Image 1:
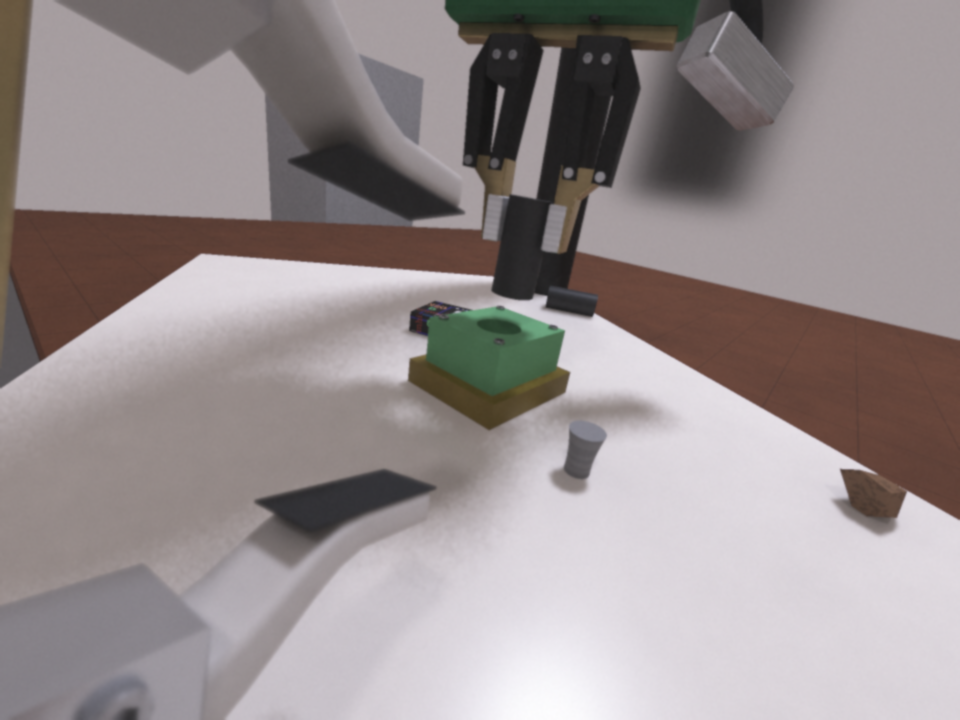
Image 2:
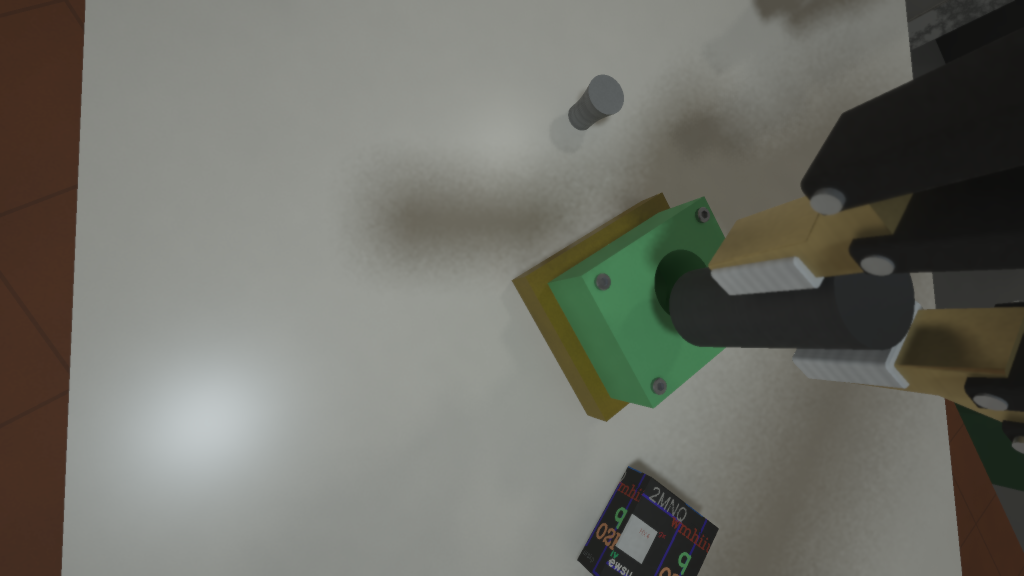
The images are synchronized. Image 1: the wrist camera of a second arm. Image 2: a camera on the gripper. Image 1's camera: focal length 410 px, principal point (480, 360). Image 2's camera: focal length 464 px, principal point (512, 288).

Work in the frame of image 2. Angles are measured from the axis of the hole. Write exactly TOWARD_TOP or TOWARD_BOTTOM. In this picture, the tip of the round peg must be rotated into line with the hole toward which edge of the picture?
TOWARD_TOP

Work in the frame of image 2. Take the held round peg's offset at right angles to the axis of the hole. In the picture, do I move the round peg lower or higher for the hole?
Move it higher in the picture.

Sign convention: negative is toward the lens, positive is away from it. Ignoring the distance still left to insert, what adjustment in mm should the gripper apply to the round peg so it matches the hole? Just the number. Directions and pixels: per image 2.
9.1
